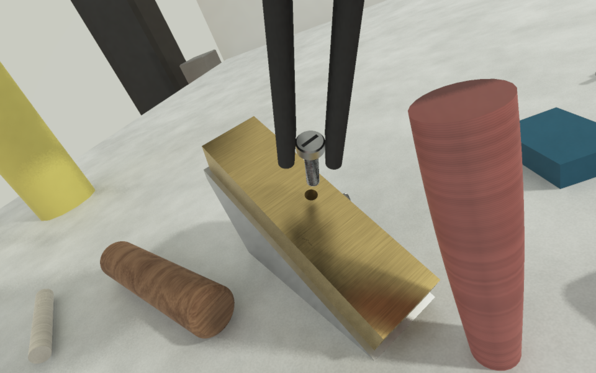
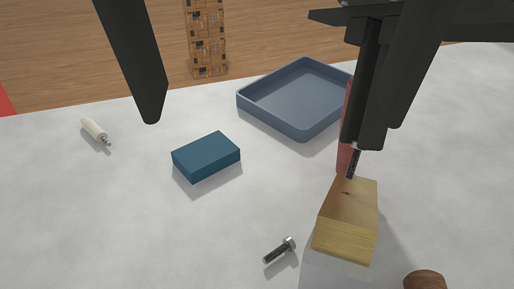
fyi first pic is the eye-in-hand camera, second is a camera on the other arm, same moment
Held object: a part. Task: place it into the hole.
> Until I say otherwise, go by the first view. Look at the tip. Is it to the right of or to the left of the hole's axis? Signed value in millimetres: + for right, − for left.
0.6
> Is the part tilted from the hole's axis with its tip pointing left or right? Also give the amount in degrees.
right, 3°
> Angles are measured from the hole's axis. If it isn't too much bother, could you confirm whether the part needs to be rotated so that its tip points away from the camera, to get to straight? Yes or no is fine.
No
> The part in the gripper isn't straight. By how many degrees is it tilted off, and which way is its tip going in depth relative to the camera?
3°, tip away from the camera
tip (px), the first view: [313, 181]
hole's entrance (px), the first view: [311, 194]
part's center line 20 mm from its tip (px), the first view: [310, 147]
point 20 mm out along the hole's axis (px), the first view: [312, 162]
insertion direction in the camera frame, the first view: [0.02, 0.58, 0.81]
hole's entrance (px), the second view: [345, 192]
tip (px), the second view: [348, 178]
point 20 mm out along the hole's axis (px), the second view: [353, 161]
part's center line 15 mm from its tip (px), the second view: [356, 155]
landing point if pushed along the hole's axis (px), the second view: [345, 192]
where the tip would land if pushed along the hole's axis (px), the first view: [312, 195]
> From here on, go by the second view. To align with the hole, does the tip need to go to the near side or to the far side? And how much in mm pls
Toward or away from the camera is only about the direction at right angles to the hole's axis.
near side, 0.4 mm
